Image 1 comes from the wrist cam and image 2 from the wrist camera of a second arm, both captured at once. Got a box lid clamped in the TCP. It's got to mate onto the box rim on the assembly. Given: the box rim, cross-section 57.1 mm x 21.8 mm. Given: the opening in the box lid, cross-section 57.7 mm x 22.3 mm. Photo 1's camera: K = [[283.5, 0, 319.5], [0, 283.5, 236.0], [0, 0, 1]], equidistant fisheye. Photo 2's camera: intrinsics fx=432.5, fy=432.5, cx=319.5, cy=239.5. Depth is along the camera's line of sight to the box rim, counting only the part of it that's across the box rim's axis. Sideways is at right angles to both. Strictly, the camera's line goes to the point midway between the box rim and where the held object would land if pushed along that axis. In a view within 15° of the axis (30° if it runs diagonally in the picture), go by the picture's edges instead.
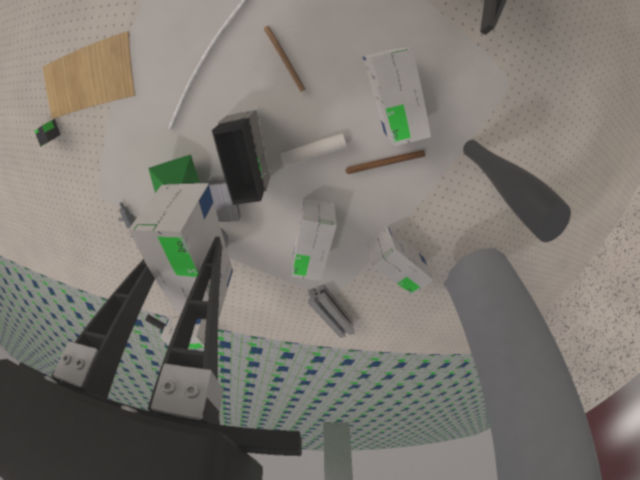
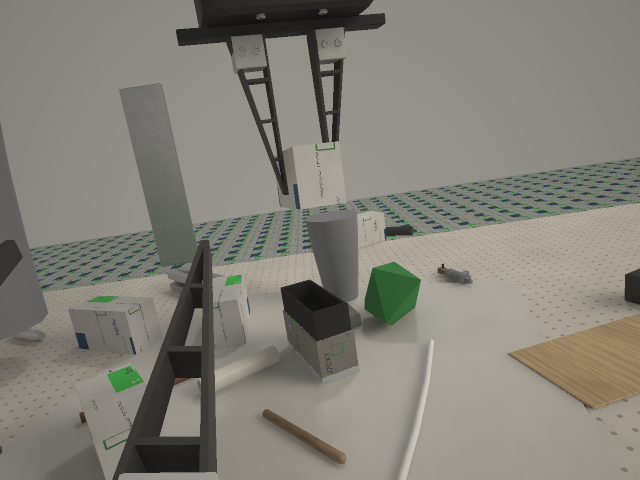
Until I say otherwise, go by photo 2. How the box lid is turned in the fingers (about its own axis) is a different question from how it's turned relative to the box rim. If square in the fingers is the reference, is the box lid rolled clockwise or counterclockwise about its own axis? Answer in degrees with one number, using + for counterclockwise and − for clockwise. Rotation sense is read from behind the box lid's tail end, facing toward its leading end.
0

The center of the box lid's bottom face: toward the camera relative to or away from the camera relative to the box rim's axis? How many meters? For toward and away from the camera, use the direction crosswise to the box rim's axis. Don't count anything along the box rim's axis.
0.0174 m away

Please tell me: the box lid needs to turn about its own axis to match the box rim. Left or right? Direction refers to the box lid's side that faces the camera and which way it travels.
Right

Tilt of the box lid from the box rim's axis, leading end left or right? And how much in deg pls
1° left

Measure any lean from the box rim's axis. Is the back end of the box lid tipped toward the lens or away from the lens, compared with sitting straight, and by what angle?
Away from the lens, 6°
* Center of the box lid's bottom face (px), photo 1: (199, 231)
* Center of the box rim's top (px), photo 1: (236, 167)
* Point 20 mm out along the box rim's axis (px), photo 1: (229, 179)
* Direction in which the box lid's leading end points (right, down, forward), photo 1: [0.03, -0.67, 0.74]
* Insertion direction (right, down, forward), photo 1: [-0.02, -0.60, 0.80]
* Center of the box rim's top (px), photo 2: (311, 295)
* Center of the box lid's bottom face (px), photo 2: (310, 205)
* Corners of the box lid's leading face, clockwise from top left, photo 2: (280, 207), (317, 202), (346, 203), (300, 209)
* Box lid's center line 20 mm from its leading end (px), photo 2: (305, 173)
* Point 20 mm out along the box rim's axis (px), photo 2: (306, 264)
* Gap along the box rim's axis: 0.0526 m
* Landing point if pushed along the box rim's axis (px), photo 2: (321, 283)
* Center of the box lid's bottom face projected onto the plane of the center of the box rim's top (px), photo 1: (224, 187)

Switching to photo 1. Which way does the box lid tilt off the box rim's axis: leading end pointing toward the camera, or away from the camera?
Toward
